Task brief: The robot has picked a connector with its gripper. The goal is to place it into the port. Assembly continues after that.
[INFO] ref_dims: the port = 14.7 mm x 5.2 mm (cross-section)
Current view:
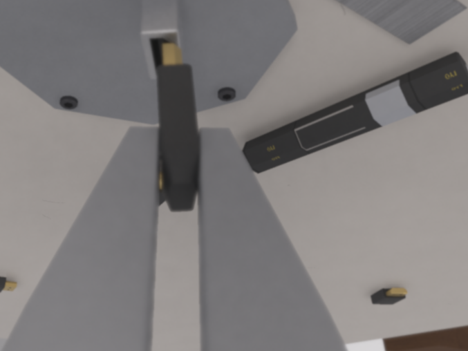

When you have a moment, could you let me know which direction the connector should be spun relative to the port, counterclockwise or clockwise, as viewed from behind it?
Counterclockwise
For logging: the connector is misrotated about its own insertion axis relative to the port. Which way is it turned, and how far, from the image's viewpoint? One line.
clockwise 5 degrees
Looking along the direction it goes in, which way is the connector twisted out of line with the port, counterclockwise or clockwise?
It's twisted 5° clockwise out of line.
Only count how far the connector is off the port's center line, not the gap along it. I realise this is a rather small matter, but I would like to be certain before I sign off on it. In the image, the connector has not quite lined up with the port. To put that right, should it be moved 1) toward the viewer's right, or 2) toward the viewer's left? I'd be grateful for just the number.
2
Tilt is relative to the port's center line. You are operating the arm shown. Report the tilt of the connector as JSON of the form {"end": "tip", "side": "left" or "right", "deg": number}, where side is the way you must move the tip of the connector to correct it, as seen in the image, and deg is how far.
{"end": "tip", "side": "right", "deg": 3}
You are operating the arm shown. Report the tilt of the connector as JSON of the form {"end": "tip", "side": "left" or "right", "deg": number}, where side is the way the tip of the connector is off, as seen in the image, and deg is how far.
{"end": "tip", "side": "left", "deg": 3}
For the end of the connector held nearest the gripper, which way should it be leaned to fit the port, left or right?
left
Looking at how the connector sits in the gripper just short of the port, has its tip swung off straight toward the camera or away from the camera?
Its tip has swung 4° away from the camera.
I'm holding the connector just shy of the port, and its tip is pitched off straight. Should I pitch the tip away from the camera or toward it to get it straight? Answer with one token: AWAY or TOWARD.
TOWARD
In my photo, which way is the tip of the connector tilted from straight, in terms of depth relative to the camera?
Away from the camera
